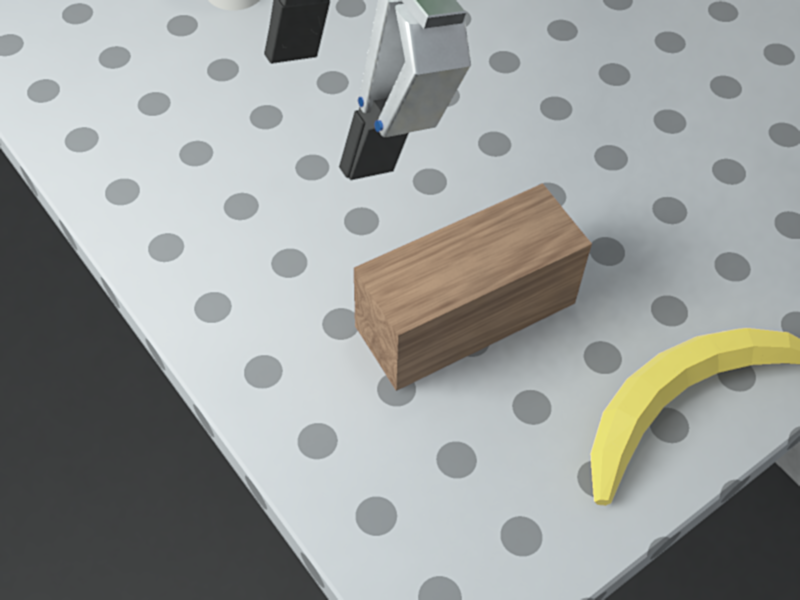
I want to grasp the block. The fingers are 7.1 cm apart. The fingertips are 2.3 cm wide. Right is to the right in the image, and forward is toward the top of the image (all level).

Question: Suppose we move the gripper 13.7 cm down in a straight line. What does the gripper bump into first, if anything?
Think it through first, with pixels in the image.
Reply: Path of the gripper's tip: (327, 109) to (336, 276)
Height above the table: 21.2 cm to 7.5 cm
Nothing is in the way.
Answer: Nothing
